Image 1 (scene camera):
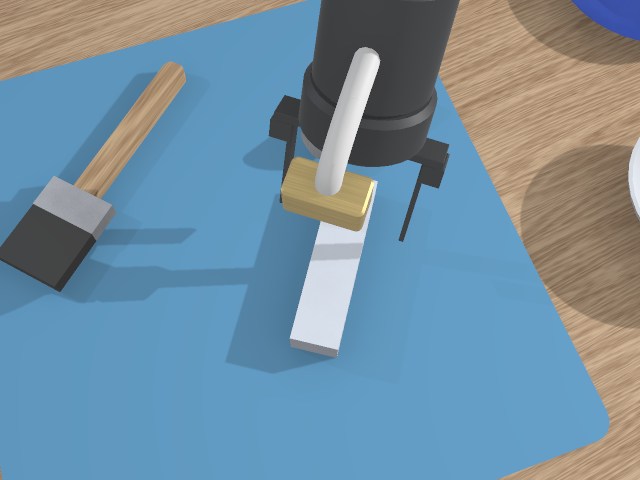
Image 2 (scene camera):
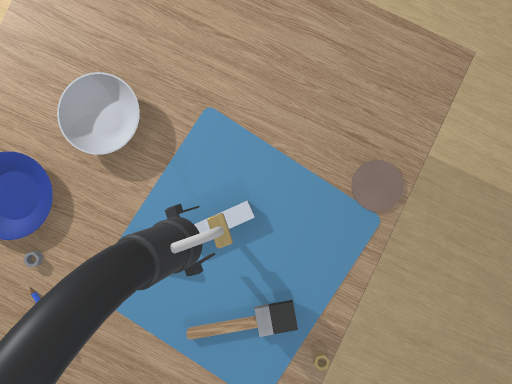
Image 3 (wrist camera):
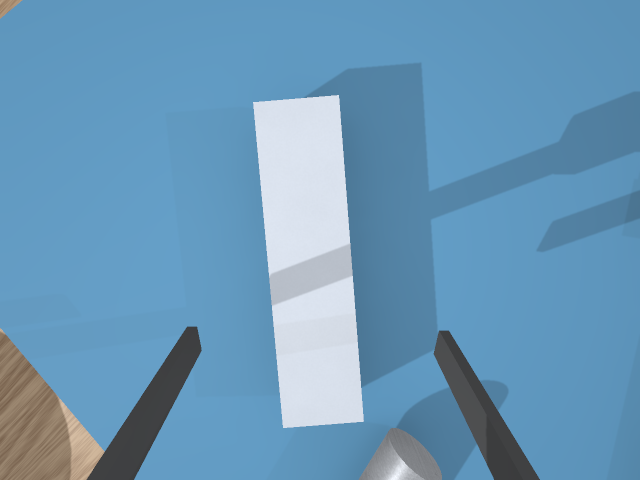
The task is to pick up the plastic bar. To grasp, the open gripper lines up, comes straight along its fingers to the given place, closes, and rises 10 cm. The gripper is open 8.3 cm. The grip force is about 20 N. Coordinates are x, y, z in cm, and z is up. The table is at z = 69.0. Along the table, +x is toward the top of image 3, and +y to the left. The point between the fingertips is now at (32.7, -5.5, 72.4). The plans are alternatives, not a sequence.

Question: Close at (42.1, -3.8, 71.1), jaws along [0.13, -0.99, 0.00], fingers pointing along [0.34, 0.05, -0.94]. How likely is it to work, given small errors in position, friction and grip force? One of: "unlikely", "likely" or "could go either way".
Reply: unlikely

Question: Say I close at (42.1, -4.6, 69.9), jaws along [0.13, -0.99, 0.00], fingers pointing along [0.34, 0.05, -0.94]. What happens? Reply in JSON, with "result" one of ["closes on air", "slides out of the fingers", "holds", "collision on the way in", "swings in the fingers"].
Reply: {"result": "holds"}

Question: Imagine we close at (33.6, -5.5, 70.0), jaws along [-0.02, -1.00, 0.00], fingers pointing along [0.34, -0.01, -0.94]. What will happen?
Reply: It's held firmly, and lifts cleanly.

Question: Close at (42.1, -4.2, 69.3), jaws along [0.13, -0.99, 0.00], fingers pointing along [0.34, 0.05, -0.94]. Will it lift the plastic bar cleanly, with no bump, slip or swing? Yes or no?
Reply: Yes

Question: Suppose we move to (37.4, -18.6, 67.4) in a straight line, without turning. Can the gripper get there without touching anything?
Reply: No

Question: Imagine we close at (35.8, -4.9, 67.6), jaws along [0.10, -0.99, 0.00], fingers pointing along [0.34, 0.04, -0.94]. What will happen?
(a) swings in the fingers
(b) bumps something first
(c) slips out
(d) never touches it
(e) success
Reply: b

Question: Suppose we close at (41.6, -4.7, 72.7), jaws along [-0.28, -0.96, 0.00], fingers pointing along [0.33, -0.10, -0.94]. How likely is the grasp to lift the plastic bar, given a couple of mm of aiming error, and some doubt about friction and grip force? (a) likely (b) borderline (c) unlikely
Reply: c

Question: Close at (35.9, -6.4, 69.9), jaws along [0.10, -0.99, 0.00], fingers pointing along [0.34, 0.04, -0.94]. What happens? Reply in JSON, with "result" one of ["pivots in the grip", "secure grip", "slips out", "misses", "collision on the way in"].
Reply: {"result": "secure grip"}

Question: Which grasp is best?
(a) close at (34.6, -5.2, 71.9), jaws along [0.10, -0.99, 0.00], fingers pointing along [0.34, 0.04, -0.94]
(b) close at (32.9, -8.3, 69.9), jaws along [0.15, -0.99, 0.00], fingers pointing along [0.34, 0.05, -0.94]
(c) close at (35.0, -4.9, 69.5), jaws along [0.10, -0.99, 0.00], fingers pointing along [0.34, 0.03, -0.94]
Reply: (c)

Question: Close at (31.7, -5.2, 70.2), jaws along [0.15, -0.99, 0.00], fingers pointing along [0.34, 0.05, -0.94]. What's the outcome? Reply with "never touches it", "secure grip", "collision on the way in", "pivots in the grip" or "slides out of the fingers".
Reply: secure grip
